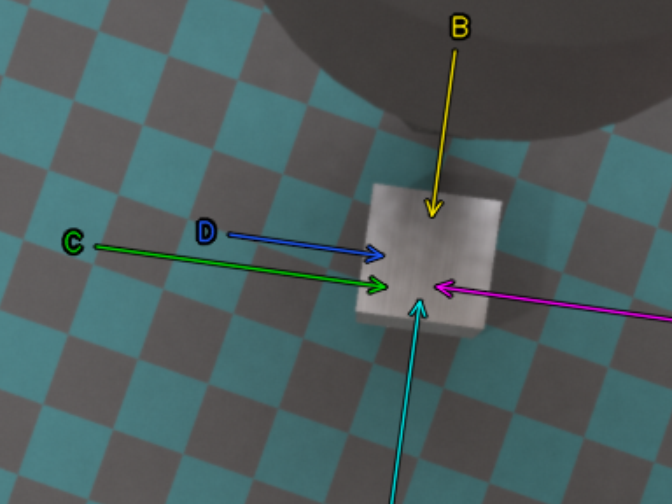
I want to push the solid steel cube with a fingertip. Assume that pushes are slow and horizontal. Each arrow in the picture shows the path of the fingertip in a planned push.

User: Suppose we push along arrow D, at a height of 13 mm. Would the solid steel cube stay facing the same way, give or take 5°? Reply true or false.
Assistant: true
